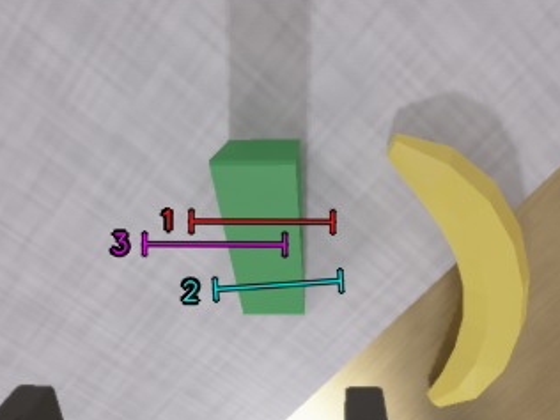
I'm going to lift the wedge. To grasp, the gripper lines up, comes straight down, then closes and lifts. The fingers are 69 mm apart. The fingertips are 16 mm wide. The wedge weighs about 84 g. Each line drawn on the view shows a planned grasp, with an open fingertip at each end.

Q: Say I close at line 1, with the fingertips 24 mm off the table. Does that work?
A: Yes.
